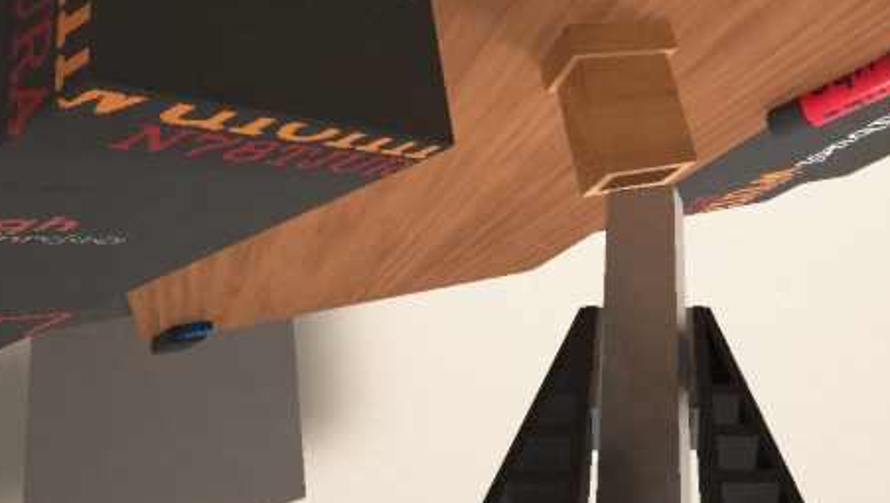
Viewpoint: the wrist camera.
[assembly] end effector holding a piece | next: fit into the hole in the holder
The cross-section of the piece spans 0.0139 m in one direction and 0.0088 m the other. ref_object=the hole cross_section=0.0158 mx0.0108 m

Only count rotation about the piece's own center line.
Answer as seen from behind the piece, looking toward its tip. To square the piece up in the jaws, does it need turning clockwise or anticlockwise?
Clockwise
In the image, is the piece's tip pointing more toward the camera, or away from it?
Away
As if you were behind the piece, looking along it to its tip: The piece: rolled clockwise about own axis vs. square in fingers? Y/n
No
